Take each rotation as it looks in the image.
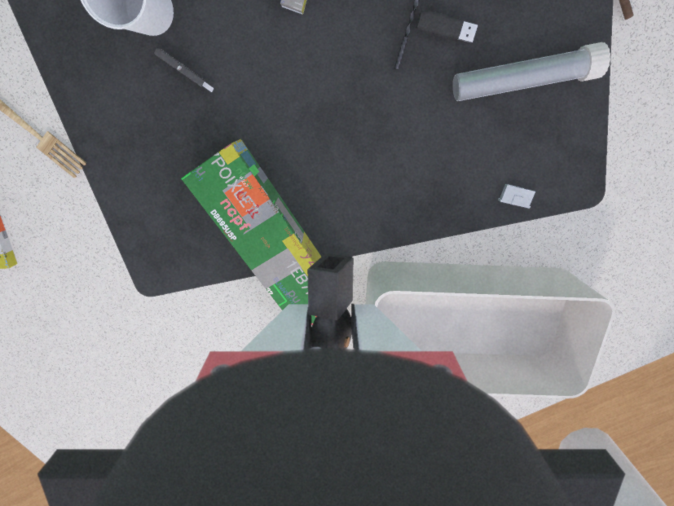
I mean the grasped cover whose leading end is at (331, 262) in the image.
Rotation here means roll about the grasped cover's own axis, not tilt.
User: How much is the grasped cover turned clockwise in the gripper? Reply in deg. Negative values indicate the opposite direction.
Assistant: 21
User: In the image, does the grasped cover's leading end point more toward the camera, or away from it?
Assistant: Toward
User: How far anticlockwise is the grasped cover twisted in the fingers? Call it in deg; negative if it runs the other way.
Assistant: -21
